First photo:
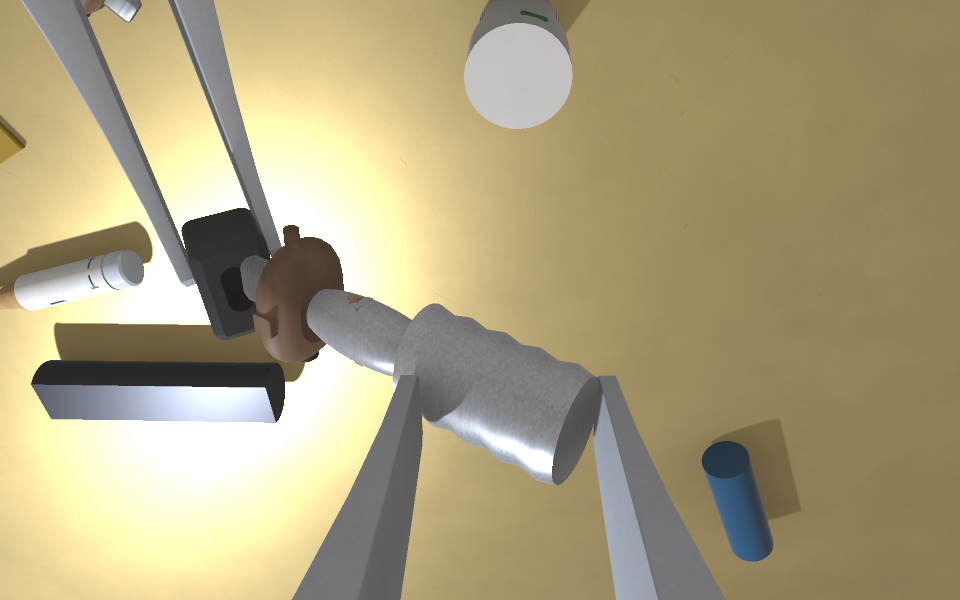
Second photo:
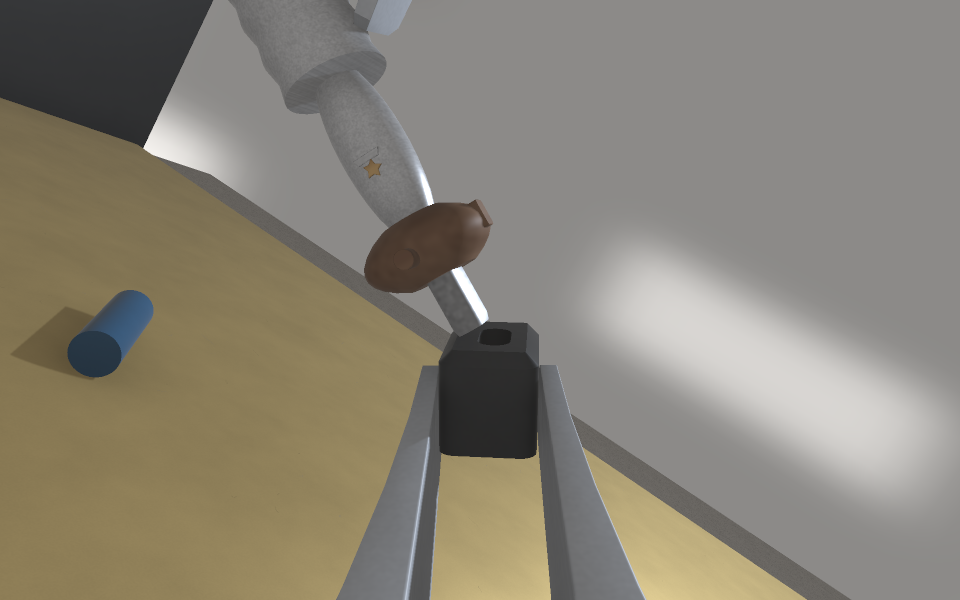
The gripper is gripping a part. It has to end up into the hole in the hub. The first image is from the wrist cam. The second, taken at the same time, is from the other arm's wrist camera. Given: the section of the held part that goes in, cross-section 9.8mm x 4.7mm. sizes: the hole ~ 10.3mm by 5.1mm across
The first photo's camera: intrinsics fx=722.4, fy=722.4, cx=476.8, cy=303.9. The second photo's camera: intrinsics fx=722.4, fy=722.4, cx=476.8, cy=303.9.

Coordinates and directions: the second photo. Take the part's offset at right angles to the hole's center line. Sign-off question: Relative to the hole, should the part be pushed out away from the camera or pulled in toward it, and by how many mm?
Out away from the camera, 3 mm

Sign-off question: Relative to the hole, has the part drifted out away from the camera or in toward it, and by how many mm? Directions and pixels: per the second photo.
In toward the camera, 3 mm

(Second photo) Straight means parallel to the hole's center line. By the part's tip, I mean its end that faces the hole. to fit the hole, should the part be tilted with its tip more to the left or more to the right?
left

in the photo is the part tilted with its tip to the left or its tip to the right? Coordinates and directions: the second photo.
right

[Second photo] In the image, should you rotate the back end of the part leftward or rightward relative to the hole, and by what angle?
Rightward, 30°

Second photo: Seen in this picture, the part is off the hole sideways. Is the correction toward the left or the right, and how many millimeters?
Toward the right, 3 mm

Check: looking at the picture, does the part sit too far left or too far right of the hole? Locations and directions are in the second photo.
Too far left

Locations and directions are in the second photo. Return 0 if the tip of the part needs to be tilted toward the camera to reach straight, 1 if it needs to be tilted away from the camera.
1

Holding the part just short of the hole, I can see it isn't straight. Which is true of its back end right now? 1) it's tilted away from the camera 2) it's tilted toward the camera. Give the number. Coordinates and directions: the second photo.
1
